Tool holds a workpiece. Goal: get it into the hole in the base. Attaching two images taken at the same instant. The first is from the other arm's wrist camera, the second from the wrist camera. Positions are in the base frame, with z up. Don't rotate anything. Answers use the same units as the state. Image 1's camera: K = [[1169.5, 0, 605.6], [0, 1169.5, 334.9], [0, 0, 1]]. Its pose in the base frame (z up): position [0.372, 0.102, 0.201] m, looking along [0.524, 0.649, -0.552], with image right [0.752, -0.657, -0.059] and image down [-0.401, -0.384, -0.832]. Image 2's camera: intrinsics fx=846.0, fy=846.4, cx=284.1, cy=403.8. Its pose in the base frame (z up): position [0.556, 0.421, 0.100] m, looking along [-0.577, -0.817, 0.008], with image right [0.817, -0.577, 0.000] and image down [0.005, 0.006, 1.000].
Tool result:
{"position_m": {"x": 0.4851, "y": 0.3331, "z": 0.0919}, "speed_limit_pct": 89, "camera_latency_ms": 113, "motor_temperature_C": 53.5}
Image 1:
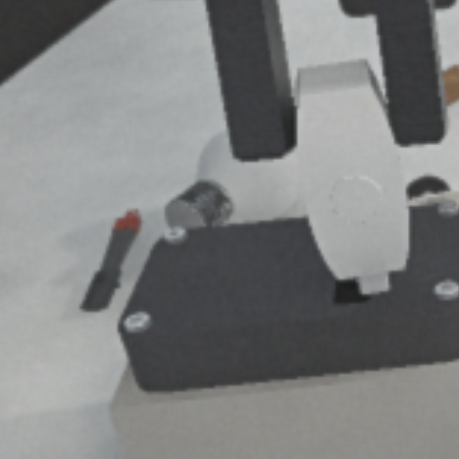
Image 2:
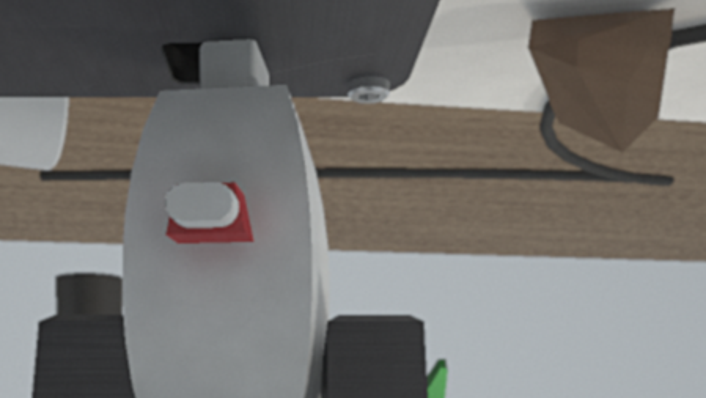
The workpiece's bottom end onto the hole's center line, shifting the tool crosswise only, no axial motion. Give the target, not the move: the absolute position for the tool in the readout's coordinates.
{"x": 0.4798, "y": 0.3341, "z": 0.0919}
